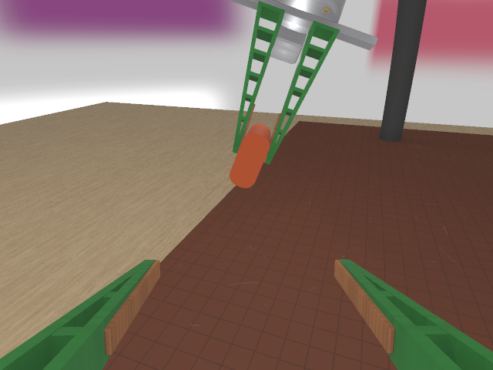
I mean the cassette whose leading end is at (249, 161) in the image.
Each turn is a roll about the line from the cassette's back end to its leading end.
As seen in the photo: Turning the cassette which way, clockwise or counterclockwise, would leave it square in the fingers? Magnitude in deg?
counterclockwise, 3.4°

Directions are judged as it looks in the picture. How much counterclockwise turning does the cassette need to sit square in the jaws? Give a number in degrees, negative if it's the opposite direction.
3.4
